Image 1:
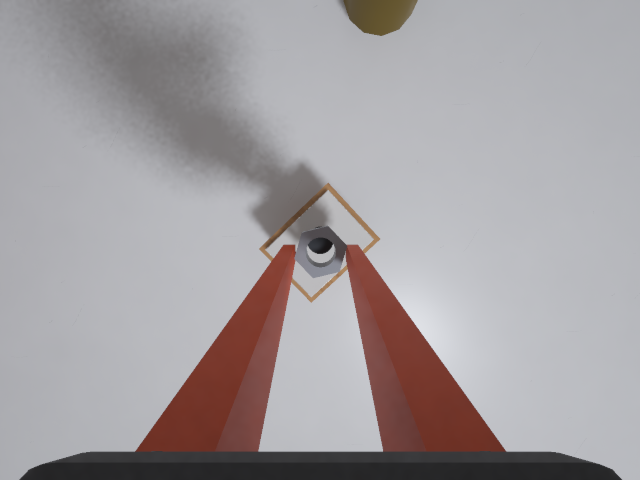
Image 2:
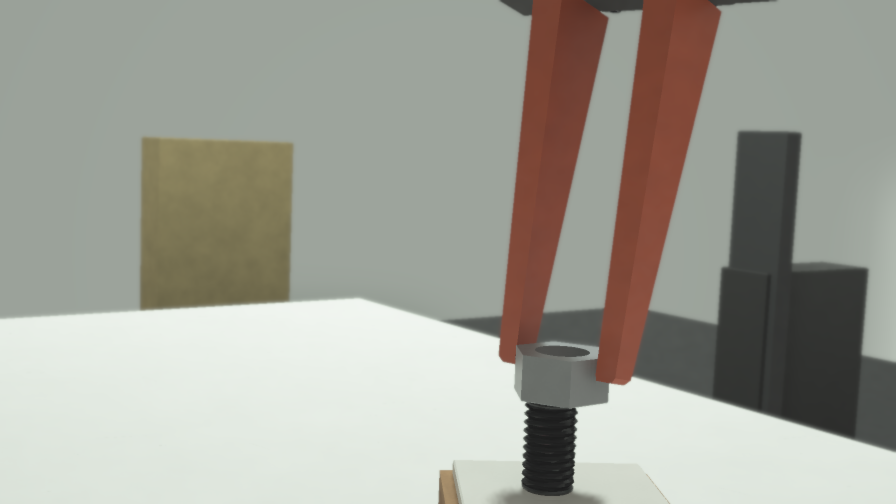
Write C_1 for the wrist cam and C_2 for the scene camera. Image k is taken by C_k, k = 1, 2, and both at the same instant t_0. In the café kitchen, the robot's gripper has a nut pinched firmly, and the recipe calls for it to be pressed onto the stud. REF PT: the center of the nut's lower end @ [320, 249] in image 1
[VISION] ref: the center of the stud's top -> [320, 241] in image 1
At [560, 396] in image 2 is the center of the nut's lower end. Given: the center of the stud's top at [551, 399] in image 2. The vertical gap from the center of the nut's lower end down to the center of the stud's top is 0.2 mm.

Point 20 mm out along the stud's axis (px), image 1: [320, 245]
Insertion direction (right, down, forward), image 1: [0.00, -0.09, 1.00]
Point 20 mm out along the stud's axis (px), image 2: [555, 332]
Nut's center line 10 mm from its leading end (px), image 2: [561, 363]
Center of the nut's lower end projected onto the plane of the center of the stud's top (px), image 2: [560, 396]
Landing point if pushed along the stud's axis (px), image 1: [320, 249]

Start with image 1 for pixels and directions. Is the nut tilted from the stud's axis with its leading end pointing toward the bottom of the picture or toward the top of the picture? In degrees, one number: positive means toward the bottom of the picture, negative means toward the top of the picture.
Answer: 0

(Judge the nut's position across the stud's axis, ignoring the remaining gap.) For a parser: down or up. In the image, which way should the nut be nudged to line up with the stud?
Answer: up

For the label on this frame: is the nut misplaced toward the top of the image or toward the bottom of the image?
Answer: Bottom

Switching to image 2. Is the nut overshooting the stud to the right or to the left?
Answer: right
